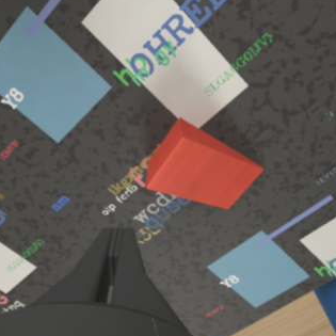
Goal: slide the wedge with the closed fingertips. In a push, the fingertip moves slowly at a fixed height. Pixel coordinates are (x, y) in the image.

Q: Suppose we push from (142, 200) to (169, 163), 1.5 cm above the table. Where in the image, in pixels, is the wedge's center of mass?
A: (195, 165)

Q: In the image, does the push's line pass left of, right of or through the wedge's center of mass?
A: Left of it

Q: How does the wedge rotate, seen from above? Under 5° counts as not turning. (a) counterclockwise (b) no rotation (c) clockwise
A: c
